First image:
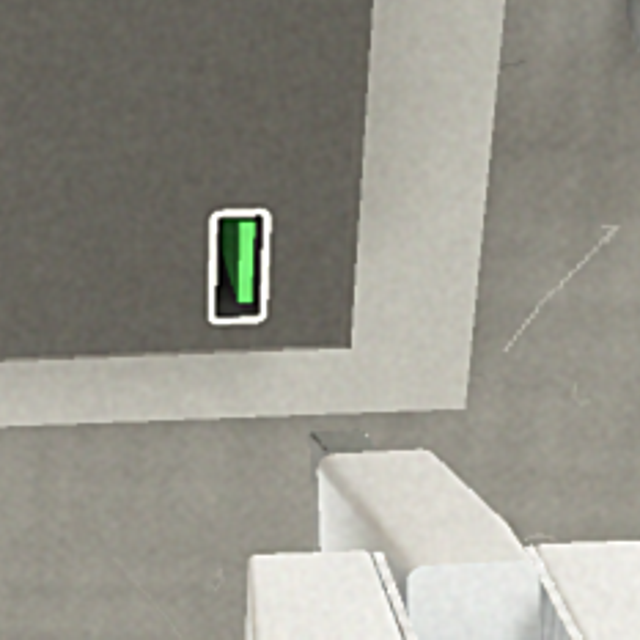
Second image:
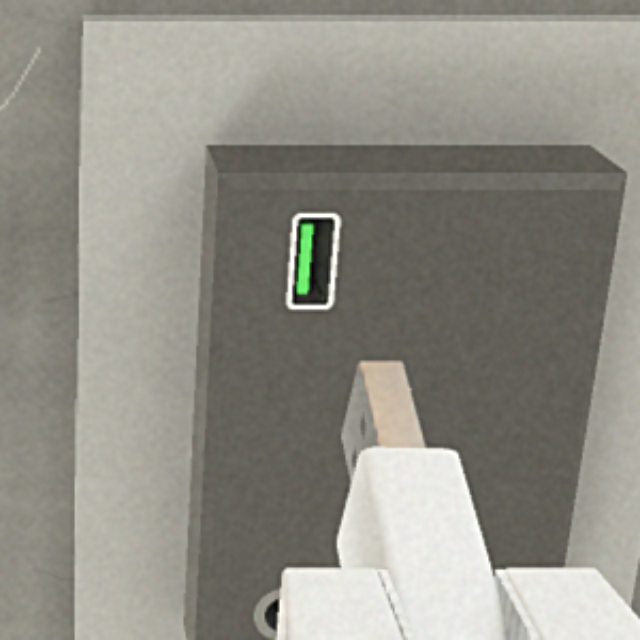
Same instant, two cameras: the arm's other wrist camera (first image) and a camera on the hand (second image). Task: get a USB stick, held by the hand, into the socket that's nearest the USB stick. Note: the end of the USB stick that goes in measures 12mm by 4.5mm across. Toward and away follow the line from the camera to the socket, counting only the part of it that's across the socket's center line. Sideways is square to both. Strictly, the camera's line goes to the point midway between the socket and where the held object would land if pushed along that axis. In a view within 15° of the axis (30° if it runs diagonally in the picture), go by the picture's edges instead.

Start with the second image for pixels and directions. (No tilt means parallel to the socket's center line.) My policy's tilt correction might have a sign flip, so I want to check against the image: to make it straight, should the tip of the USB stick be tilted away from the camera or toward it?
The tip should be tilted away from the camera.
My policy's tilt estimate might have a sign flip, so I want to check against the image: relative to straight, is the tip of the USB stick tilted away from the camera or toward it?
The tip is tilted toward the camera.
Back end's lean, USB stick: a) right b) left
b
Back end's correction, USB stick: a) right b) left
a
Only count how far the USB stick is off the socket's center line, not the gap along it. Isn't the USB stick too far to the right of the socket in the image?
No
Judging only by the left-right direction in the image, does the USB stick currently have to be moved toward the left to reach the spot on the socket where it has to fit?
No
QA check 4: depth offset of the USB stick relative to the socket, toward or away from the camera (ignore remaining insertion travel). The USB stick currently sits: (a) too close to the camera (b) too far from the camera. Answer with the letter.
a
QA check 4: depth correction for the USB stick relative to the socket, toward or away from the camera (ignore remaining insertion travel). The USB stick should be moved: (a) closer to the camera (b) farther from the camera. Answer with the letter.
b
